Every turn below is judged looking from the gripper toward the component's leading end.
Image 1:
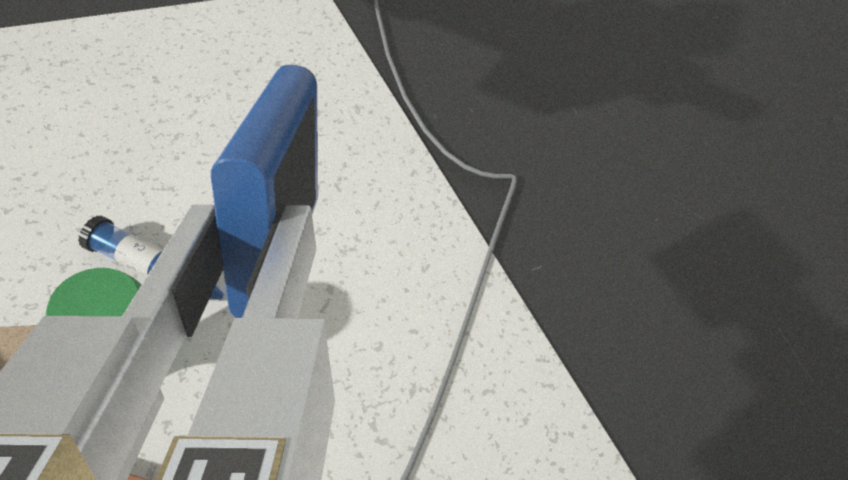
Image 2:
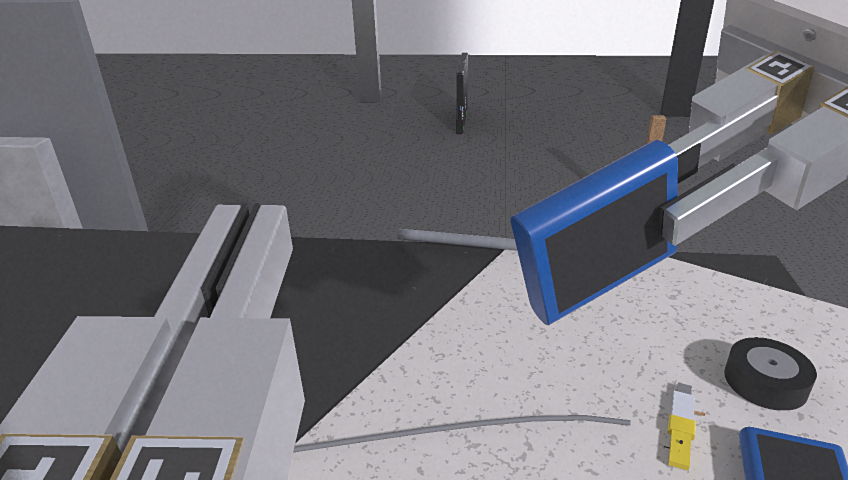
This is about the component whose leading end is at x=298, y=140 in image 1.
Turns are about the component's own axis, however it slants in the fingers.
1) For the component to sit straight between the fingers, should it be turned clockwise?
No
